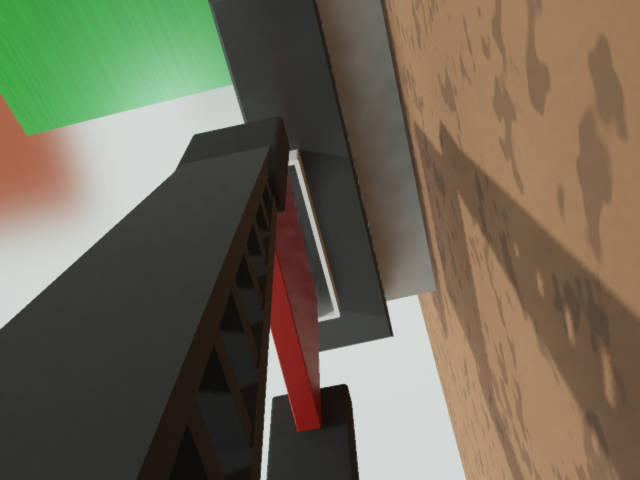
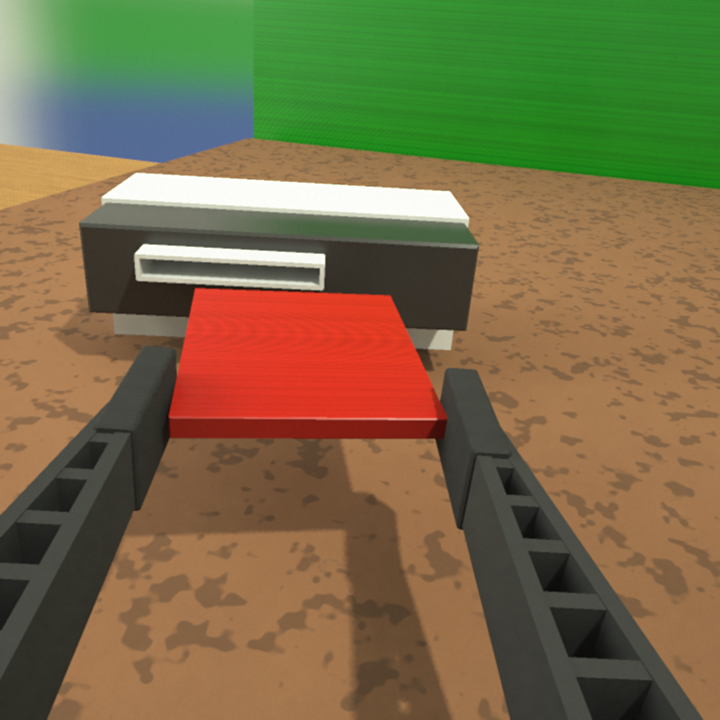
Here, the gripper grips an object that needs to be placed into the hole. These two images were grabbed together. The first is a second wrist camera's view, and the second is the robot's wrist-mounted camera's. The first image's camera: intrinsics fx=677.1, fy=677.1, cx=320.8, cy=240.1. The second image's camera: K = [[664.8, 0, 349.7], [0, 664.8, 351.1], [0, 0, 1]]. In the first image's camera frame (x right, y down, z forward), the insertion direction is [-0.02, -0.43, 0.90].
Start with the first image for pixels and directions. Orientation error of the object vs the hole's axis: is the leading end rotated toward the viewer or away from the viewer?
away
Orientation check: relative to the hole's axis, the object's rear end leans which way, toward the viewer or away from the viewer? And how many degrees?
toward, 6°
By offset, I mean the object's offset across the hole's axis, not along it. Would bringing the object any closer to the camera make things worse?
Yes
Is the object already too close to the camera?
Yes
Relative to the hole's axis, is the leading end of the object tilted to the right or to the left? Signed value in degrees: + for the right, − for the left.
0
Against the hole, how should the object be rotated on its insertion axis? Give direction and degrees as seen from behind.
Anticlockwise 2°
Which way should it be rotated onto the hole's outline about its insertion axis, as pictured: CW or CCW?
CCW
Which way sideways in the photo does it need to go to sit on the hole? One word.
right
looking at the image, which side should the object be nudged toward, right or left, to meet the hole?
right
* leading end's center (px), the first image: [288, 214]
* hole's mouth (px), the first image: [307, 245]
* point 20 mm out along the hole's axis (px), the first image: [307, 278]
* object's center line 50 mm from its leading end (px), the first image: [280, 292]
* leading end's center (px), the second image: [294, 299]
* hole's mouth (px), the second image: [230, 272]
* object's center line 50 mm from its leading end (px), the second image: [308, 403]
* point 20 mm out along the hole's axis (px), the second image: [218, 298]
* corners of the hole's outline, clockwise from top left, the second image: [139, 258], [320, 268], [319, 285], [140, 276]
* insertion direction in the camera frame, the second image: [-0.02, -0.43, 0.90]
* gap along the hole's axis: 19 mm
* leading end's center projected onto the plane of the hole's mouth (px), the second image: [298, 274]
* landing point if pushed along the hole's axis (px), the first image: [289, 186]
